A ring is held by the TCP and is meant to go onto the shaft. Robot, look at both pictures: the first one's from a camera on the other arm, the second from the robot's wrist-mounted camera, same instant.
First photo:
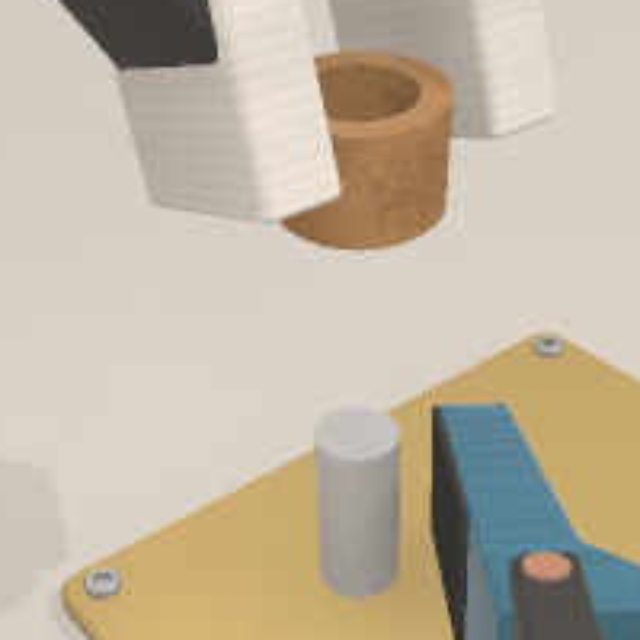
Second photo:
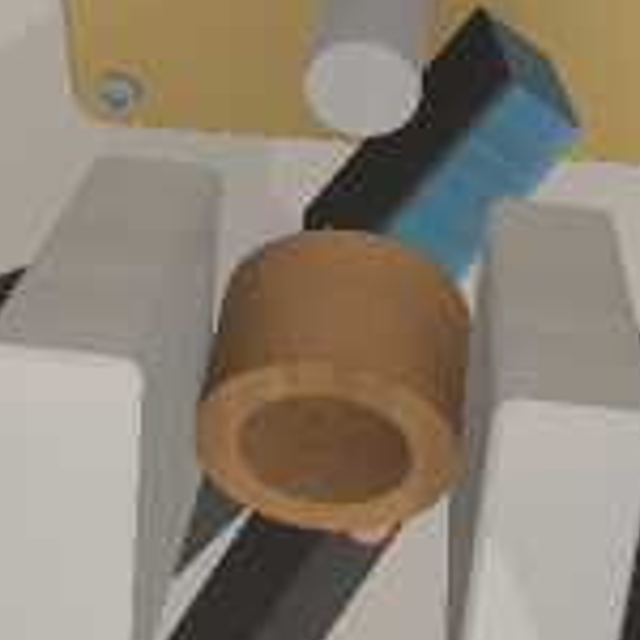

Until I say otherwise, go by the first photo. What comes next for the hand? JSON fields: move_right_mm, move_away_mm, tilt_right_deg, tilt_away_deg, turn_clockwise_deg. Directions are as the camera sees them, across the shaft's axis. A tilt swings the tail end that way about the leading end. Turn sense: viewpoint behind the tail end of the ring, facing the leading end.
{"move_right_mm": -0.6, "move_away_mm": -1.8, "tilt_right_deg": -1, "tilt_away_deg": 4, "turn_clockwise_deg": 0}
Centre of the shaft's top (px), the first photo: (357, 433)
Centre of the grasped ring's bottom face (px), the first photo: (359, 203)
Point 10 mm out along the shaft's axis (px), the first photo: (356, 368)
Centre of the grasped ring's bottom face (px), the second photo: (347, 315)
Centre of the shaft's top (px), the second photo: (362, 89)
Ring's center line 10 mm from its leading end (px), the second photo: (330, 416)
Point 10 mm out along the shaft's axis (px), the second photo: (352, 156)
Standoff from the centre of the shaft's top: 31 mm
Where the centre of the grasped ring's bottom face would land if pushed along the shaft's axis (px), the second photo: (379, 82)
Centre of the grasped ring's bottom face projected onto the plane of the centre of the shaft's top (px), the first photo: (361, 424)
